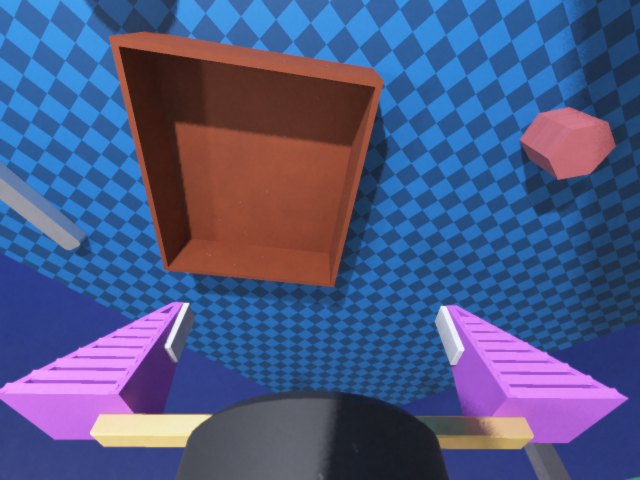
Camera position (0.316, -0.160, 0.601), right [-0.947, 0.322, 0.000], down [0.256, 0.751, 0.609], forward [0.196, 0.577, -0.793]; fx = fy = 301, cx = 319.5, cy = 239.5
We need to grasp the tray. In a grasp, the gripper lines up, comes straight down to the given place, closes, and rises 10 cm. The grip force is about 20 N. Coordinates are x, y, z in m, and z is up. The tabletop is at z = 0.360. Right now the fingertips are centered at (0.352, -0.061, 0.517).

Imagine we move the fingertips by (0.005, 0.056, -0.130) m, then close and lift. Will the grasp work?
Yes

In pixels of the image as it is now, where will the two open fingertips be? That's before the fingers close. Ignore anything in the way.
(272, 233) and (391, 235)

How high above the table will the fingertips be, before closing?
0.027 m

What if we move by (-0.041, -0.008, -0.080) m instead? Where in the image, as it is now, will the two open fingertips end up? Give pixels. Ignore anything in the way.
(288, 182) and (464, 185)

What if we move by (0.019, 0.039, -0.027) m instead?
(217, 321) and (397, 324)

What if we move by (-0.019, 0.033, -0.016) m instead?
(270, 317) and (470, 320)

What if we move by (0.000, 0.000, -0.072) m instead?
(231, 218) and (401, 221)

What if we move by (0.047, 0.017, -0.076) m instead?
(185, 252) and (337, 254)

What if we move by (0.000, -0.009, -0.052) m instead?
(215, 226) and (406, 229)

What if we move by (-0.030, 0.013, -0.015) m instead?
(273, 289) and (493, 291)

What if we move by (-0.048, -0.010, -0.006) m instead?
(287, 258) and (552, 261)
